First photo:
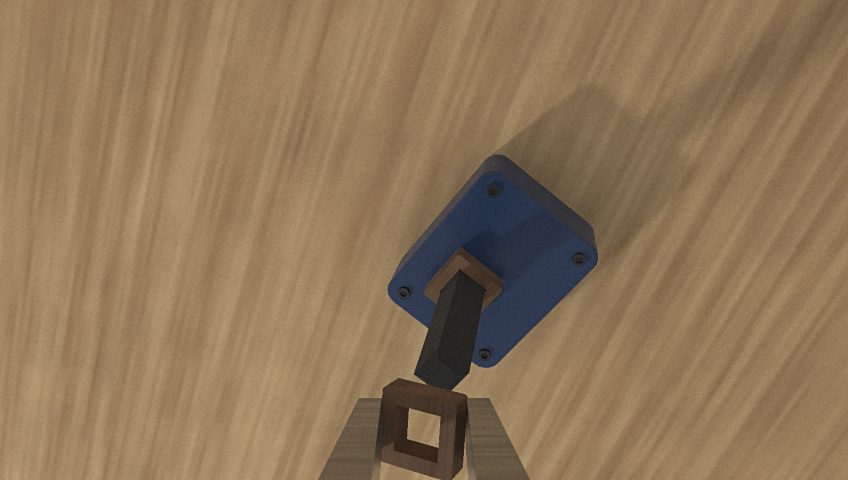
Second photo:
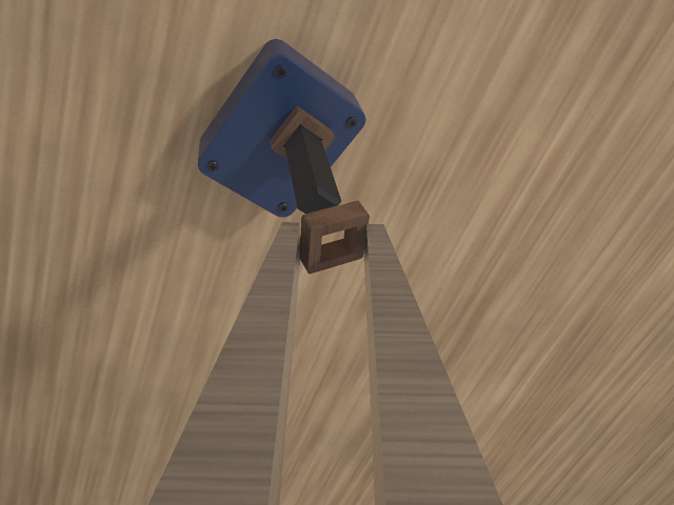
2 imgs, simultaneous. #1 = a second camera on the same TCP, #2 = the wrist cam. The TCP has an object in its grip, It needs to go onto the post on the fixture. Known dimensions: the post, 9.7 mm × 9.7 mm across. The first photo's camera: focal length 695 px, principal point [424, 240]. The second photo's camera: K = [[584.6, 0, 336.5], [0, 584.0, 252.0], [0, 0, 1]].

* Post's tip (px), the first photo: [440, 376]
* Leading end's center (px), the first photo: [429, 422]
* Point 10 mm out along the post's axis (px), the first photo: [434, 400]
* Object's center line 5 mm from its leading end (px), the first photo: [419, 431]
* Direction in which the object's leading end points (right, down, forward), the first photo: [0.44, -0.14, 0.89]
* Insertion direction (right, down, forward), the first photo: [0.16, -0.36, 0.92]
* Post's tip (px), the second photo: [320, 207]
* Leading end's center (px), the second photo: [328, 229]
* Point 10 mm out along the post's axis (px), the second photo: [325, 225]
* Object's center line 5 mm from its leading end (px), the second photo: [336, 241]
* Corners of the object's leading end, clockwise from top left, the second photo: [301, 214], [359, 199], [353, 243], [298, 259]
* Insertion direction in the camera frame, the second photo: [-0.16, -0.57, 0.81]
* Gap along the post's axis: 15.6 mm
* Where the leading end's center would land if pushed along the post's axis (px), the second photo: [320, 202]
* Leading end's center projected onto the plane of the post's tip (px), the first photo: [439, 383]

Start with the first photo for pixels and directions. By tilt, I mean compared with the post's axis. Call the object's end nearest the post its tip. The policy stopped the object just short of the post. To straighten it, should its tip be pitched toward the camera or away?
Its tip should be pitched toward the camera.

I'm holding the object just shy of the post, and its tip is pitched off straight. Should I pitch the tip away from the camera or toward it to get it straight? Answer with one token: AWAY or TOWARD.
TOWARD

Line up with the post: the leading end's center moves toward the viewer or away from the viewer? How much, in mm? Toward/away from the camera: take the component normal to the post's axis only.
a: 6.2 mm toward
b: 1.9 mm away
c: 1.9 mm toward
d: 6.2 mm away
c

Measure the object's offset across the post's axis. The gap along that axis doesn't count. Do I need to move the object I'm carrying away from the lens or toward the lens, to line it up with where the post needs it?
I need to move it toward the lens.

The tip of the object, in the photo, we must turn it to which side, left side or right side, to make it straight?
left

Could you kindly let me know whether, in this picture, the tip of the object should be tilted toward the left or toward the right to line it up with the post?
The tip should be tilted toward the left.

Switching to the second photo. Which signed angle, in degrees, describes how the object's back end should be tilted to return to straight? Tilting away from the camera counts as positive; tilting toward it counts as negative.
-16°
